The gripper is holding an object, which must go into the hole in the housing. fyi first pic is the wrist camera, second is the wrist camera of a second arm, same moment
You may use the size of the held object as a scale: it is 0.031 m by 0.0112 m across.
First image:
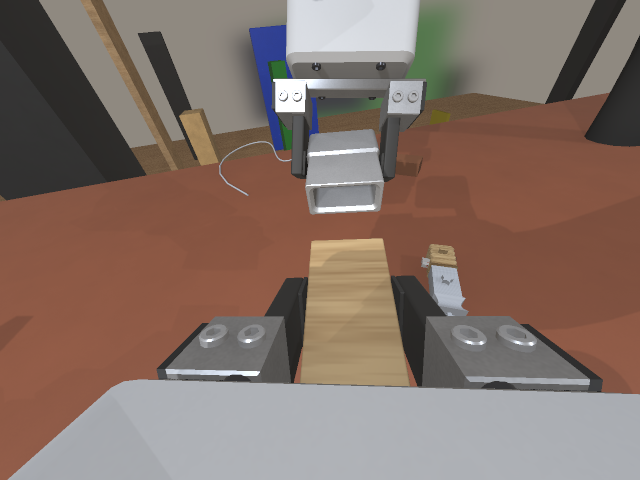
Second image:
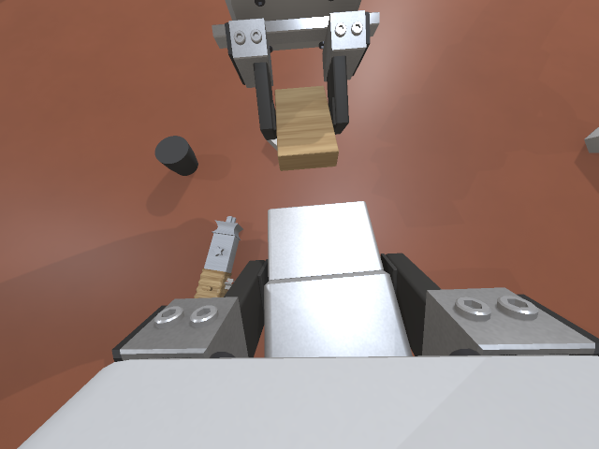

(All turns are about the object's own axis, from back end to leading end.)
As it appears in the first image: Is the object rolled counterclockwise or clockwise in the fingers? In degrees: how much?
0 deg
